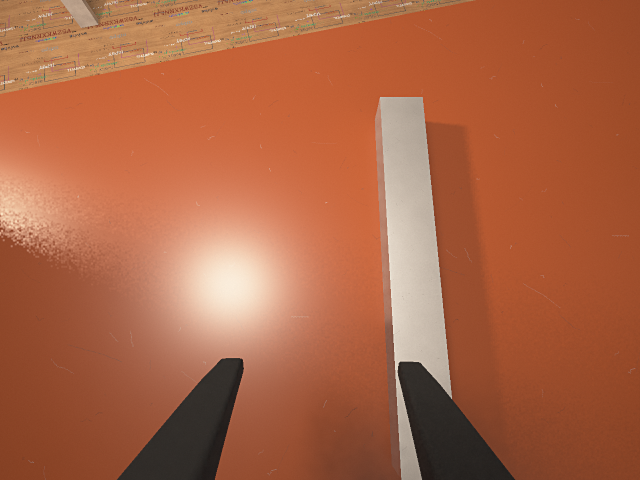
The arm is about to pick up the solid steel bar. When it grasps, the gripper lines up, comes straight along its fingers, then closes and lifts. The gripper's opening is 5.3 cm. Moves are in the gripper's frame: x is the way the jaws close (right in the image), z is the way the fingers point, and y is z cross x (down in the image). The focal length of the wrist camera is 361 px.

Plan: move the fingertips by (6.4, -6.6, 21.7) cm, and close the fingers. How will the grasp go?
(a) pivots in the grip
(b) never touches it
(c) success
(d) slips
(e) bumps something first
a

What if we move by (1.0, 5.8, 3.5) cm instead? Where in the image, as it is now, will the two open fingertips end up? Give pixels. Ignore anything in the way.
(287, 408) and (394, 410)

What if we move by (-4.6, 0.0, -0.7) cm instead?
(98, 376) and (260, 379)
